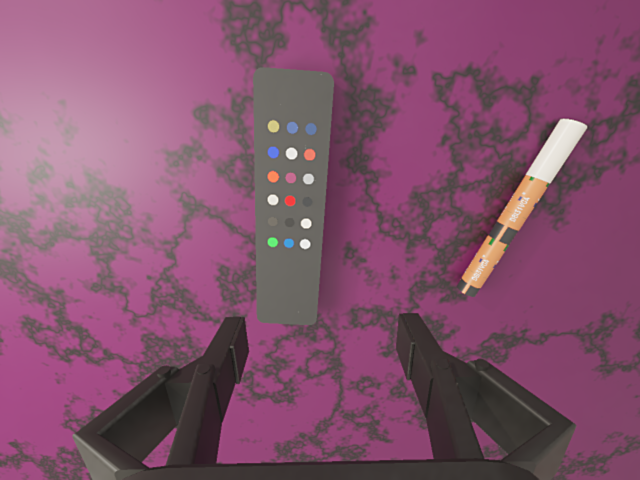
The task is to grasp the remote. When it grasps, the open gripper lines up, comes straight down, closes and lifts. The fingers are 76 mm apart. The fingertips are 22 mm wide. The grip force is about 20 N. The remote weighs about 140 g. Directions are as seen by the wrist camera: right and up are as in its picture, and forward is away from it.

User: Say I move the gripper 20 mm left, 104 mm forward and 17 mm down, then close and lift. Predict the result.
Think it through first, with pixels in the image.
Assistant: Open fingertips: (253, 315) and (342, 314)
Their height above the table: 10 mm
Way in: clear.
The fingers overlap it by 9 mm from their tips.
Width at the pads: 48 mm
Once gripped, the pads press on it head-on.
Weight: about 140 g
Center of mass: (290, 213), 88 mm horizontally from the middle of where it's gripped
The pads can hold that.
Answer: It's held firmly, and lifts cleanly.
